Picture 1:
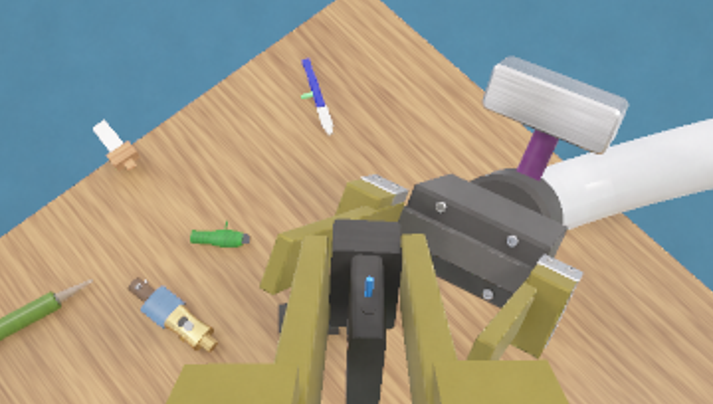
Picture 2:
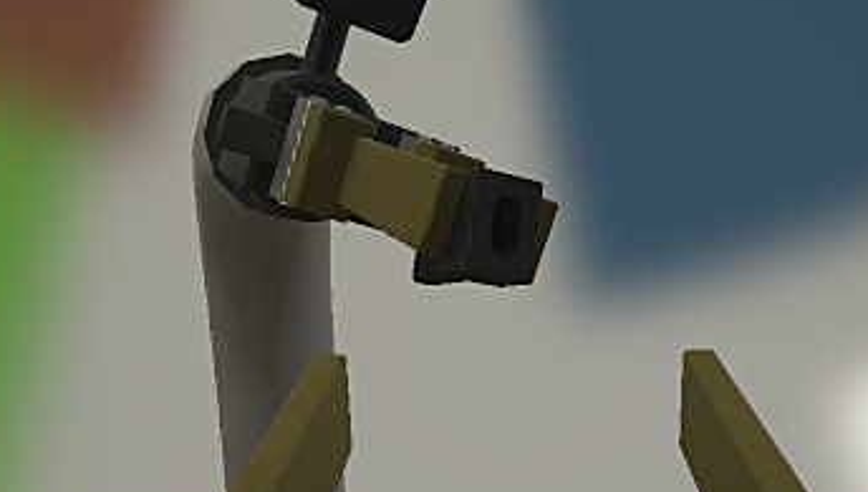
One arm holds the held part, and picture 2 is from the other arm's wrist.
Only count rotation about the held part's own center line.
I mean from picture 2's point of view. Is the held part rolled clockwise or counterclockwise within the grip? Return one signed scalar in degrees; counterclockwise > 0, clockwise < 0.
5
